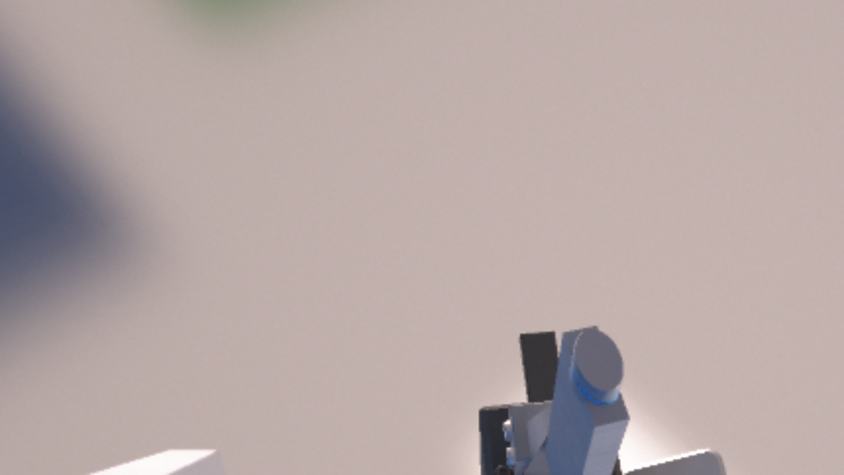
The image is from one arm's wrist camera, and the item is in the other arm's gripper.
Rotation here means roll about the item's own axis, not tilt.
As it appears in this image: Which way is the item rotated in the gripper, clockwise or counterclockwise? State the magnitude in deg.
8 degrees counterclockwise
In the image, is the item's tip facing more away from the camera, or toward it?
Toward
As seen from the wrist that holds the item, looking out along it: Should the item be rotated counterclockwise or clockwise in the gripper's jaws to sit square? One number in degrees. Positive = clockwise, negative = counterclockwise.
-8
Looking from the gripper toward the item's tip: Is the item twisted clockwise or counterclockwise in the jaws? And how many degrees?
8 degrees clockwise
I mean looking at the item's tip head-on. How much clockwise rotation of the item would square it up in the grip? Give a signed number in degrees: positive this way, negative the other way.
8
